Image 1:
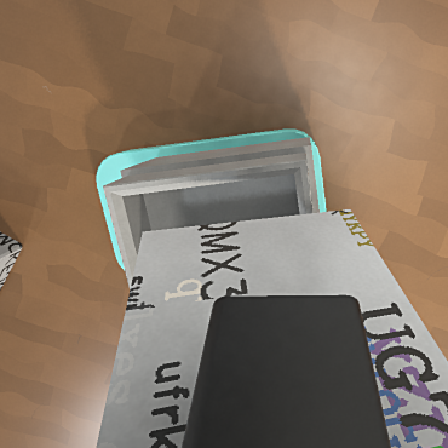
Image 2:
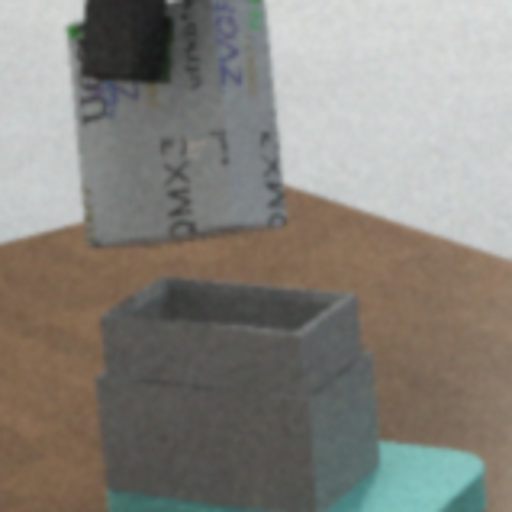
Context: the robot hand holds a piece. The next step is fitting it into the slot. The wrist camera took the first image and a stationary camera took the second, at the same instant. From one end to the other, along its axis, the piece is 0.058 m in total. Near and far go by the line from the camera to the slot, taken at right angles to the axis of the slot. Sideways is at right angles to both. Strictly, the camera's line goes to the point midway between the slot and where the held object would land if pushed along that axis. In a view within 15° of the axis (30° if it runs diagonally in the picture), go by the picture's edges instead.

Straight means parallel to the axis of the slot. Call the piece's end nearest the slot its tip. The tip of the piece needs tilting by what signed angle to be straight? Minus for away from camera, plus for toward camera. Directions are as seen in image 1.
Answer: -9°
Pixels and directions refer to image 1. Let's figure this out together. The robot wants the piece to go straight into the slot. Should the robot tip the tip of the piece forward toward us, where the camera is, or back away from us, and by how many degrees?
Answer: Back away from us, 9 degrees.
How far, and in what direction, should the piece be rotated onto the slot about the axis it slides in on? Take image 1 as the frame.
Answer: 7 degrees counterclockwise
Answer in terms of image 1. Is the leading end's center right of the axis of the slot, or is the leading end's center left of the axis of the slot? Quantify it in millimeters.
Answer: 12.5 mm right
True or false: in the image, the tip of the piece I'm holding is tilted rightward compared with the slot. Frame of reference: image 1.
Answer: False
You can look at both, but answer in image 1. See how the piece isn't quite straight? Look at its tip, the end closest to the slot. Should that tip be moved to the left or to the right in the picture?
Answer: Right
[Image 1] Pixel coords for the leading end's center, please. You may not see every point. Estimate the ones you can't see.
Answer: (253, 255)
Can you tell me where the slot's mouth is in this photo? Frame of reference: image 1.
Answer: (213, 228)
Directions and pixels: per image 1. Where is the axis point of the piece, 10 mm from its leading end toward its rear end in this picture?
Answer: (259, 283)
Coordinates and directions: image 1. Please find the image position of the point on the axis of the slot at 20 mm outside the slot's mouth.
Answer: (194, 255)
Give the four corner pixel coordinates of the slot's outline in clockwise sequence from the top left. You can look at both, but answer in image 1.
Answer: (118, 197), (294, 175), (305, 258), (139, 277)
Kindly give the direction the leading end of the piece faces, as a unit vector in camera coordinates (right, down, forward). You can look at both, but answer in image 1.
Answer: [-0.22, -0.50, 0.84]
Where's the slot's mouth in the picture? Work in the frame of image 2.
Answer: (228, 304)
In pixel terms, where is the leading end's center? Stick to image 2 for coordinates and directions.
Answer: (186, 238)
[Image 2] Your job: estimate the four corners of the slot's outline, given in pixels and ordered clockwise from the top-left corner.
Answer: (120, 311), (167, 281), (337, 296), (293, 328)
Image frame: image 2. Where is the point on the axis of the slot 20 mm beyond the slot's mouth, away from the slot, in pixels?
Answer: (221, 228)
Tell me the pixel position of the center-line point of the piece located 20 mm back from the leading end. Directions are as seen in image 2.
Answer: (179, 159)
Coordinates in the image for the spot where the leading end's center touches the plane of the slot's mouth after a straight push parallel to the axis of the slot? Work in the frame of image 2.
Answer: (191, 295)
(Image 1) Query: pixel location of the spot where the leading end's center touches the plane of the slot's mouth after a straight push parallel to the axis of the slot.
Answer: (260, 235)
